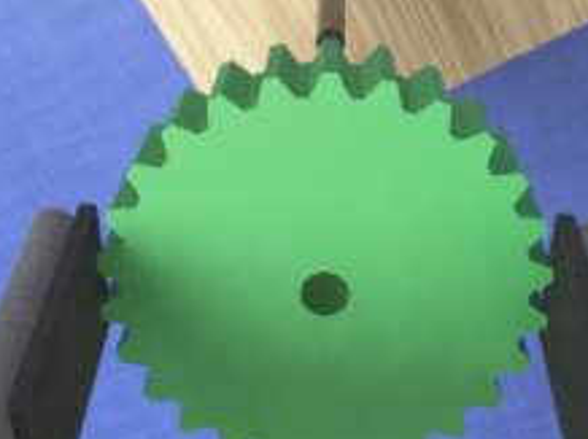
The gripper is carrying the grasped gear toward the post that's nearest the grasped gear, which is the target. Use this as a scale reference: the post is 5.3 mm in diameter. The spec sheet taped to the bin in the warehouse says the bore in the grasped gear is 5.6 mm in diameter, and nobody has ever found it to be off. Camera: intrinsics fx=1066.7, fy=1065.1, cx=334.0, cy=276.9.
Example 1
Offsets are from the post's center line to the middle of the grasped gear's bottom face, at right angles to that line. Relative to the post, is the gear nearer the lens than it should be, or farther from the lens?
Farther
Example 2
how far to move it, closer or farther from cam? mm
closer, 0.9 mm
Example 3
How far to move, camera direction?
0.9 mm toward the camera.
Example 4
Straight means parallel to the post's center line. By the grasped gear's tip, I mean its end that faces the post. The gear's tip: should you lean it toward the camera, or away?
toward
